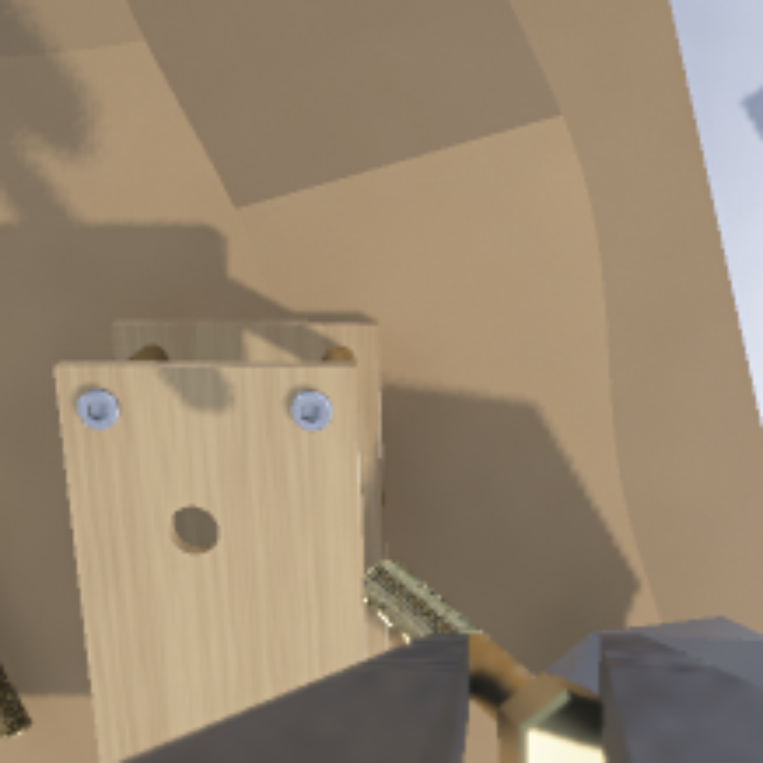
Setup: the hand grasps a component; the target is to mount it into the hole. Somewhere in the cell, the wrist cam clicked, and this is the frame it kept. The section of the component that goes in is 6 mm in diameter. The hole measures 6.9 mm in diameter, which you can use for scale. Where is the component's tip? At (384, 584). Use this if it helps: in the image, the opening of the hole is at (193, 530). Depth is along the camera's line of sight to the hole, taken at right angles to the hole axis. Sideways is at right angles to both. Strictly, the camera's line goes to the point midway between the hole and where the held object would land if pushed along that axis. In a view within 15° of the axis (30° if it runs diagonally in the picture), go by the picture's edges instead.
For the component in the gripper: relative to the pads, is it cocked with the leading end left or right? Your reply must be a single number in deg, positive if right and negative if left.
-27.8
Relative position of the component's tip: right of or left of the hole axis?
right
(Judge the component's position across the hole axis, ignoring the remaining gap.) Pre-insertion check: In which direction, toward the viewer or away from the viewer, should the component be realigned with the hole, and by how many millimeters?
Away from the viewer, 17.5 mm
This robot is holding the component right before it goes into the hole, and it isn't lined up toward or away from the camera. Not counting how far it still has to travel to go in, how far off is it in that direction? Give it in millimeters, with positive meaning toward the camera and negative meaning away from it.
+17.5 mm
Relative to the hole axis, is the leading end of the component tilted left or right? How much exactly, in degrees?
24.8 deg left
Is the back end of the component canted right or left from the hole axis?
right
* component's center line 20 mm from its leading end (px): (457, 648)
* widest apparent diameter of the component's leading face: 51 px
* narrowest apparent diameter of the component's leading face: 44 px
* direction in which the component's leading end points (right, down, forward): [-0.47, -0.34, 0.82]
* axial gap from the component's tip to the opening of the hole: 31.8 mm
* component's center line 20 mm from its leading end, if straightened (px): (364, 655)
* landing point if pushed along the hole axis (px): (409, 498)
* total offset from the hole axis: 29.5 mm
